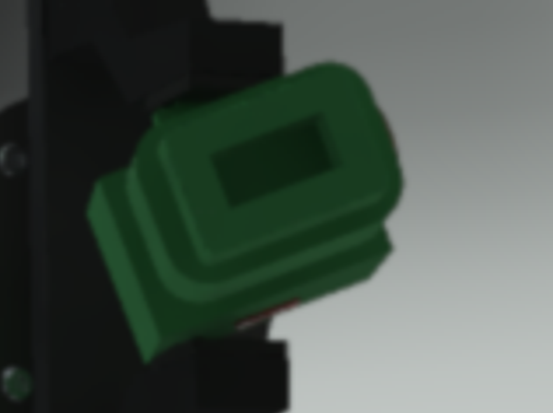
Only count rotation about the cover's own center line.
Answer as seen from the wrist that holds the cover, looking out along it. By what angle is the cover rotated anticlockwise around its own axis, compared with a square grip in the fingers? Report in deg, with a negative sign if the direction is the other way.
-20
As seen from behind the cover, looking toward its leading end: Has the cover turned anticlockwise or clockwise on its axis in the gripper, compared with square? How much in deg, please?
clockwise, 20 deg
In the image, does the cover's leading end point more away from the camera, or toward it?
toward
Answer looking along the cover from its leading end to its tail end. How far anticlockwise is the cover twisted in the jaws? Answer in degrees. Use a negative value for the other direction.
20
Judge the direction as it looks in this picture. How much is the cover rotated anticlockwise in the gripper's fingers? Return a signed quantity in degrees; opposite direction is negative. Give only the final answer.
20
